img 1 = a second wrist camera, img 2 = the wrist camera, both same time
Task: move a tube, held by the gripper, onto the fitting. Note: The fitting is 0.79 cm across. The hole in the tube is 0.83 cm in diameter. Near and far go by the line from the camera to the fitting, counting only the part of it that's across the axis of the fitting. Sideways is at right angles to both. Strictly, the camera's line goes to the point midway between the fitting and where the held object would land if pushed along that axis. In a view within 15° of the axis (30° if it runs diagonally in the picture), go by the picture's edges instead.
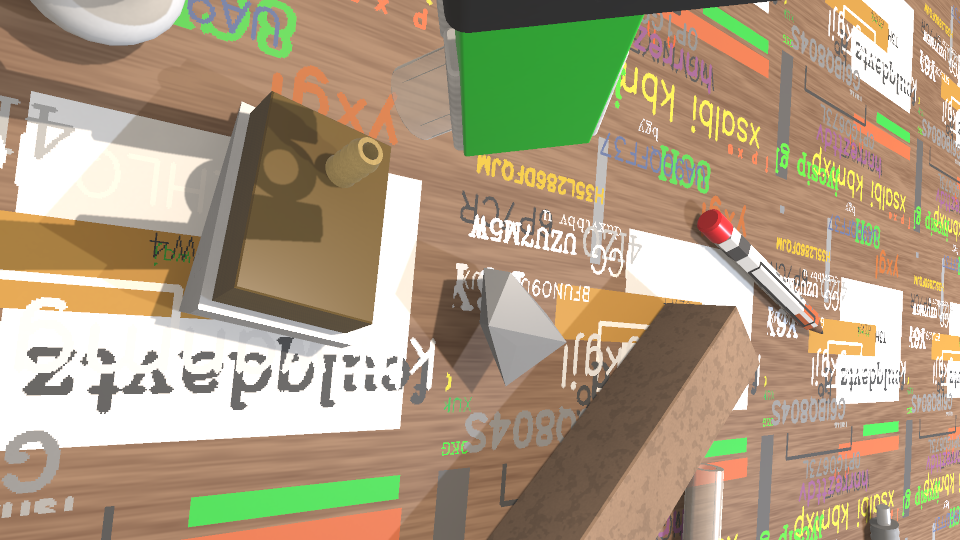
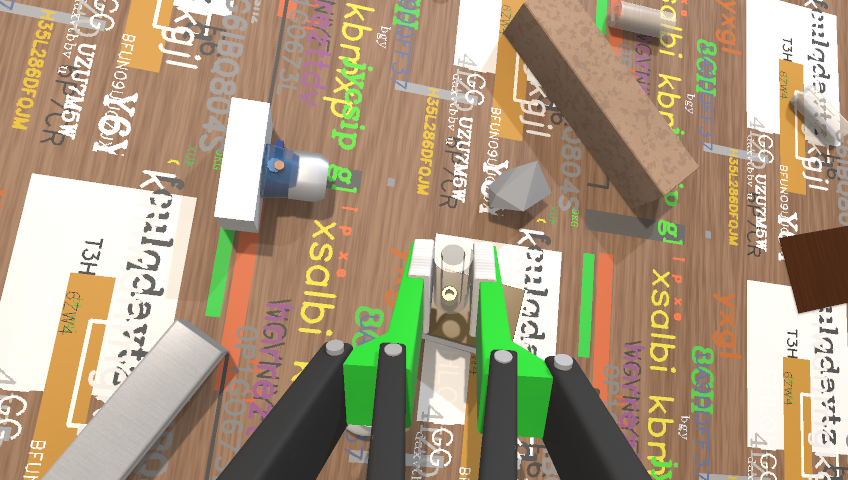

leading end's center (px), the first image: (413, 103)
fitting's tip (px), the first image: (370, 151)
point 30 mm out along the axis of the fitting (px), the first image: (462, 87)
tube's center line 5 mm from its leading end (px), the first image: (435, 94)
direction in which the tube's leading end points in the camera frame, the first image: [-0.86, 0.22, 0.45]
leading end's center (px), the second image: (450, 298)
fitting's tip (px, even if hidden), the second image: (449, 293)
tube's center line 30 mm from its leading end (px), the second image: (452, 260)
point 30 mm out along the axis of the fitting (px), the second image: (450, 282)
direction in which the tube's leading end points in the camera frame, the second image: [0.02, 0.53, 0.85]
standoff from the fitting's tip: 21.7 mm
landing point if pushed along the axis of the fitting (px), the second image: (450, 304)
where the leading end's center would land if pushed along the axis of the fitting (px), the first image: (351, 148)
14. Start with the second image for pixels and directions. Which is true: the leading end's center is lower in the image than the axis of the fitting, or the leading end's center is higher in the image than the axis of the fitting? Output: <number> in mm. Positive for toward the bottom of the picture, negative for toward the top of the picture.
4.8
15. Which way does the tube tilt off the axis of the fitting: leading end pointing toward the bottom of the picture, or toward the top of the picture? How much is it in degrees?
down, 19°
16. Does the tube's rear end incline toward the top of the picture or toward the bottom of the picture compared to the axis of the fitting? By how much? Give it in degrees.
up, 19°
